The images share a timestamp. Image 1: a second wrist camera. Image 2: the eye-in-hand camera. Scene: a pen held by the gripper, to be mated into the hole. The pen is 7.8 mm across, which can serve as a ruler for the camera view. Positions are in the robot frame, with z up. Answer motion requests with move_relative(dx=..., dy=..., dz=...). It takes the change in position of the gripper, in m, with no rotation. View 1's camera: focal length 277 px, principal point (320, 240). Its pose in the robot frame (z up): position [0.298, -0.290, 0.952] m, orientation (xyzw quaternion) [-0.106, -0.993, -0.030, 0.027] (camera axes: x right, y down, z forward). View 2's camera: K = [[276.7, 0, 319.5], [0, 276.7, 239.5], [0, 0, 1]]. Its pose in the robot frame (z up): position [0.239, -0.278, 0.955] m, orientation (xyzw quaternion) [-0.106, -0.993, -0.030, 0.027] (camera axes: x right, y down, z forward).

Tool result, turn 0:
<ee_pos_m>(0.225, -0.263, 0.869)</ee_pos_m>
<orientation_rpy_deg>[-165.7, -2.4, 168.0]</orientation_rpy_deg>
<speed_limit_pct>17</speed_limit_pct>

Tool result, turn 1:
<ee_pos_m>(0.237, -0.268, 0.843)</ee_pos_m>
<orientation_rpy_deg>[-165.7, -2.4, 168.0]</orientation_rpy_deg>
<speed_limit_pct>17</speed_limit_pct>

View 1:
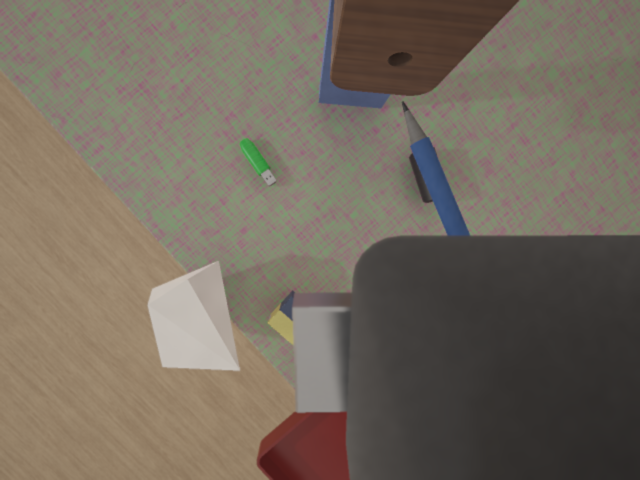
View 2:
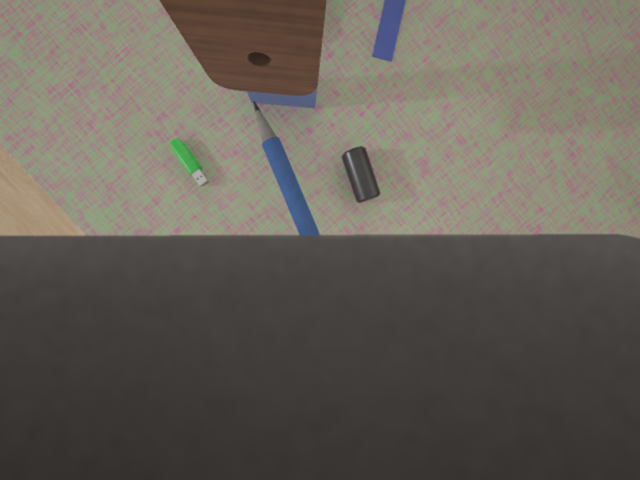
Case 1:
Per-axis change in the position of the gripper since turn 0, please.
(0.012, -0.005, -0.026)

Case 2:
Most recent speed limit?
17%

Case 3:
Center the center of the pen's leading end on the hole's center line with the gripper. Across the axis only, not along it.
move_relative(dx=0.000, dy=0.000, dz=-0.008)
